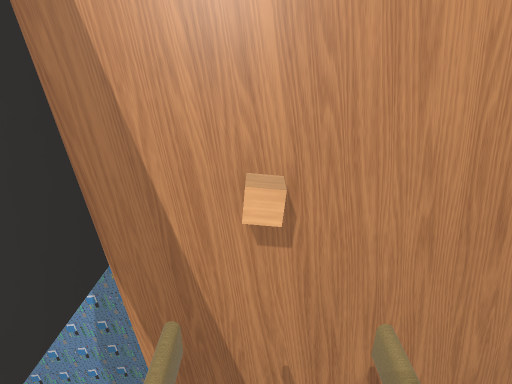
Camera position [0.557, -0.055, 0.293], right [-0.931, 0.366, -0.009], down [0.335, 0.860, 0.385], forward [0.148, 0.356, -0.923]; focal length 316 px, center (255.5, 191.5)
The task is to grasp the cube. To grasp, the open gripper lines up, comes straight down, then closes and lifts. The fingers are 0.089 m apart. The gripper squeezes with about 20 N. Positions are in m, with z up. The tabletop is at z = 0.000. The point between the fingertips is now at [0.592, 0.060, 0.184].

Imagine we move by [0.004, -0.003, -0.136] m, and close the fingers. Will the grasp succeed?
No.

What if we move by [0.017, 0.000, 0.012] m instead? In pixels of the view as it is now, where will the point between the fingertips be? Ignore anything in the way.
[242, 372]

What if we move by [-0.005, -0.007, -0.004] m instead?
[282, 319]
